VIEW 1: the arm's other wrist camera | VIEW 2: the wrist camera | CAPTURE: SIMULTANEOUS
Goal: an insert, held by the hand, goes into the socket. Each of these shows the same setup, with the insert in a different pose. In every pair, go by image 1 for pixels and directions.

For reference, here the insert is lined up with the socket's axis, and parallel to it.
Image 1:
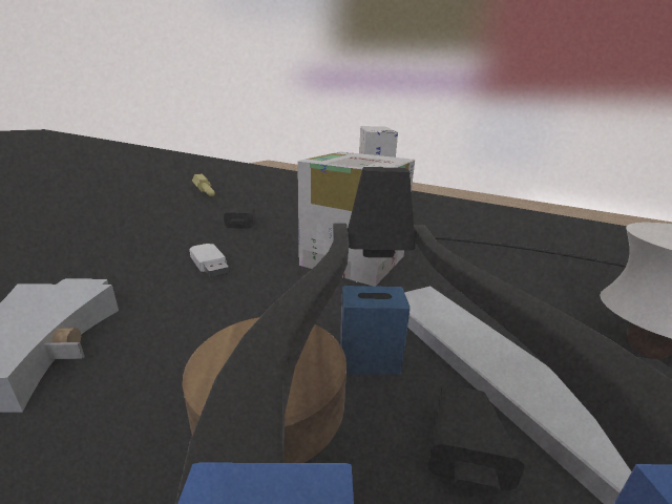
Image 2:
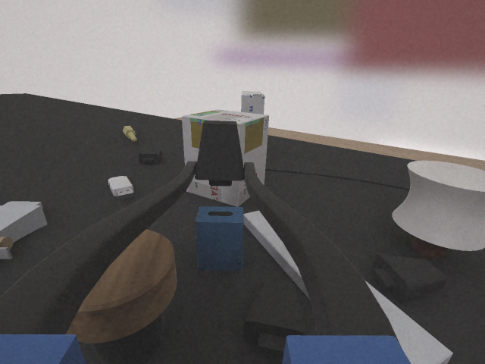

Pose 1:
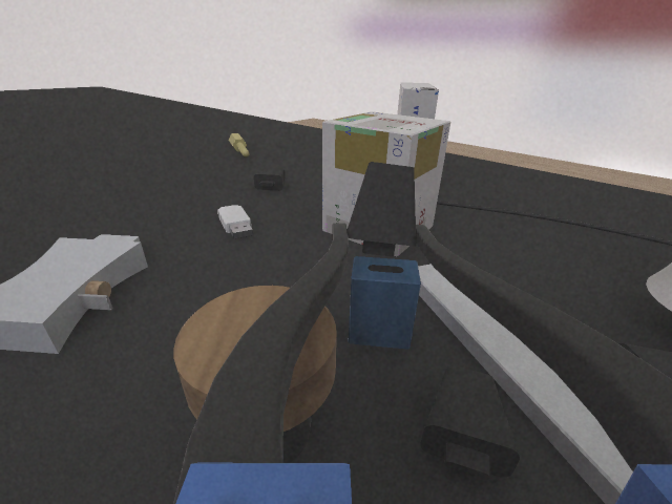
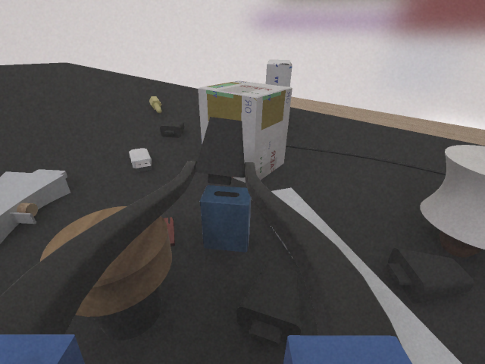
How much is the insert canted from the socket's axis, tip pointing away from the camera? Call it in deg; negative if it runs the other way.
-20
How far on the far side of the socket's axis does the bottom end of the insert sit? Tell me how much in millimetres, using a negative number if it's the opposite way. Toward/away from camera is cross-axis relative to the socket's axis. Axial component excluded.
-1.6
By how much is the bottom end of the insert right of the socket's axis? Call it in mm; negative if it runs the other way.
-3.3
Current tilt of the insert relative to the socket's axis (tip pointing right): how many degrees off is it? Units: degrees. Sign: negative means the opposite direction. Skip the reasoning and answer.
-3
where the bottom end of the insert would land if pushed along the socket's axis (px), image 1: (376, 270)
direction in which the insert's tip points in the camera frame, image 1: [-0.12, 0.98, 0.18]
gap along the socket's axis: 6.7 mm

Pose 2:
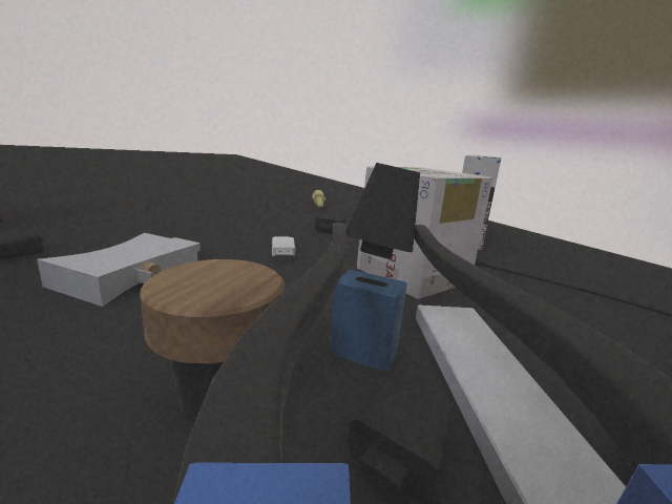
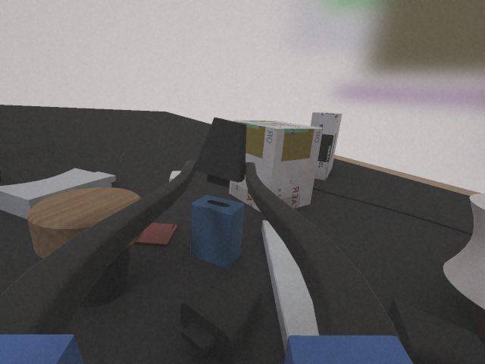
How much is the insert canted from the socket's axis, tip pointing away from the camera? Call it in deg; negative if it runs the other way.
-4
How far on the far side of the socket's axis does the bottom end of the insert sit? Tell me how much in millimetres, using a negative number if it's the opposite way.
-4.4
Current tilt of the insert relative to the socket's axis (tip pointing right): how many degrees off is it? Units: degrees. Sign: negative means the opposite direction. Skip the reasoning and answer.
-8
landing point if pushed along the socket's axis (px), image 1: (371, 286)
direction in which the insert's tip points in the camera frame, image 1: [-0.22, 0.94, 0.25]
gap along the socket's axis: 12.4 mm
